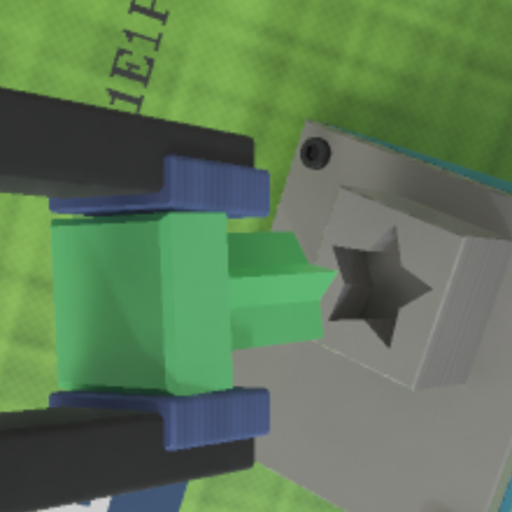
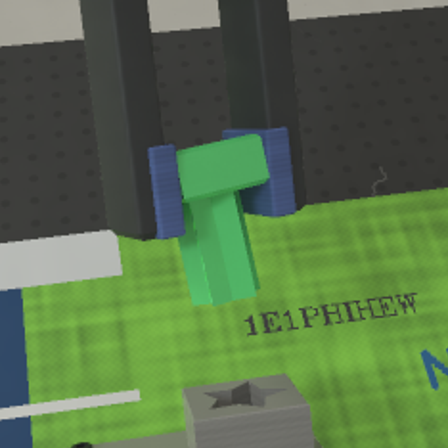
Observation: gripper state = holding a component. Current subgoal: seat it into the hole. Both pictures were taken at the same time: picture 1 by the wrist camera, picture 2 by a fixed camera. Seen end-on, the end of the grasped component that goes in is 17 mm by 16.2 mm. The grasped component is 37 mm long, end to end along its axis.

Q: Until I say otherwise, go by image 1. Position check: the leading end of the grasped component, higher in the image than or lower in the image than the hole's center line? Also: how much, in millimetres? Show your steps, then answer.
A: Tip at (295,290), hole at (374,285)
Gap along the axis ≈ 24.6 mm
Pushed straight in, it lands at (377,291)
Its miss has a component of 5.6 px down in the image
Scale that way ≈ 5.89 px/mm
Offset = 5.6 / 5.89 = 1.0 mm
Answer: 1.0 mm lower

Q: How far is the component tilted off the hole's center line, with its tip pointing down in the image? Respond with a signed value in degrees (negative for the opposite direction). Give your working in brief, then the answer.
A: Tip at (295,290)
30 mm back along its center line: (147,302)
If it were straight, that would be at (166,288)
The difference has a component of 14.4 px down in the image
At about 7.59 px/mm, that's 14.4 / 7.59 = 1.9 mm
Its tail end leans asin(1.9 / 30) = 4° that way, so its tip points up in the image
Answer: -4

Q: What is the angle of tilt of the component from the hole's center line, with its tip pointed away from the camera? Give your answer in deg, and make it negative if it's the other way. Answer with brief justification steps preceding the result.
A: Tip at (295,290)
30 mm back along its center line: (147,302)
If it were straight, that would be at (166,288)
The difference has a component of 20.6 px farther from the camera
At about 5.88 px/mm, that's 20.6 / 5.88 = 3.5 mm
Its tail end leans asin(3.5 / 30) = 7° that way, so its tip points closer to the camera
Answer: -7

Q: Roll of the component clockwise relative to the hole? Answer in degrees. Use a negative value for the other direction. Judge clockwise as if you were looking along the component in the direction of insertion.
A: -21
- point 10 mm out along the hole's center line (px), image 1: (343,285)
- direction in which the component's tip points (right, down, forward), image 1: [0.59, -0.06, 0.80]
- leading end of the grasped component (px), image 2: (229,298)
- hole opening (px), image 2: (242,395)
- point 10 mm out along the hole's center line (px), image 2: (238,356)
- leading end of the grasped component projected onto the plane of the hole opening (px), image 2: (240,397)

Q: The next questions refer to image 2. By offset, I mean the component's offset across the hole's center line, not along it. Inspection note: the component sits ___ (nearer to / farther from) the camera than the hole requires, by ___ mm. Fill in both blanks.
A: Nearer to, 0.9 mm
